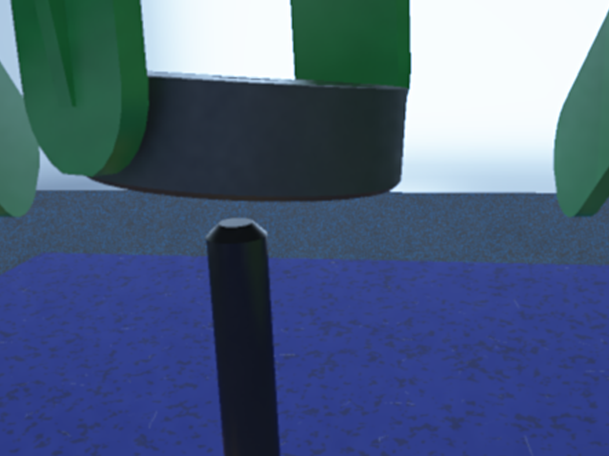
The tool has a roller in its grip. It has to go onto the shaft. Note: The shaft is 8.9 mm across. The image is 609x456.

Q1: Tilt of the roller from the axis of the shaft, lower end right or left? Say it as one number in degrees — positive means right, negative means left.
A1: -6
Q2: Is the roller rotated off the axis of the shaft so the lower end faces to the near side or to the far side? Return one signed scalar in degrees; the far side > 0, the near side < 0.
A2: -3
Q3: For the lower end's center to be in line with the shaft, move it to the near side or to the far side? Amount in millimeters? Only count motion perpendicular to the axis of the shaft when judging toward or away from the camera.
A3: Far side, 2 mm
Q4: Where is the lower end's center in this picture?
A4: (242, 175)
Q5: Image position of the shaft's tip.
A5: (235, 222)
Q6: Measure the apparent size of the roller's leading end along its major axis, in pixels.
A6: 323 px
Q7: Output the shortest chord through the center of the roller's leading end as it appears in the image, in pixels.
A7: 45 px
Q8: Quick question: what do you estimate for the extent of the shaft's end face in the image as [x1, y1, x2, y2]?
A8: [218, 218, 252, 226]
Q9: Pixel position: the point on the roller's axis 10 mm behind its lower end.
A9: (245, 104)
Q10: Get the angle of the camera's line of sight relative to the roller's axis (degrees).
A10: 82°
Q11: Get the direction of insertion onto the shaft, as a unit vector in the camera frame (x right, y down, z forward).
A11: [0.04, 0.97, 0.26]
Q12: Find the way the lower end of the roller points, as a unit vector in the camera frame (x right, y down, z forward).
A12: [-0.06, 0.98, 0.20]
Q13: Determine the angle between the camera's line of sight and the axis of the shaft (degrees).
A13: 76°
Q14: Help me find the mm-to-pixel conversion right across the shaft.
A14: 6.9
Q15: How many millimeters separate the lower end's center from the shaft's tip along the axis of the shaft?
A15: 7 mm
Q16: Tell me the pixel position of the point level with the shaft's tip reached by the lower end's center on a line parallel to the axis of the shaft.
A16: (246, 224)
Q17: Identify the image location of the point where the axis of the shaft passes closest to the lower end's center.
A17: (232, 173)
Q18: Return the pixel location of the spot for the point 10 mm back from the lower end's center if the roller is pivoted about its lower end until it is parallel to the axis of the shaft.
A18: (238, 104)
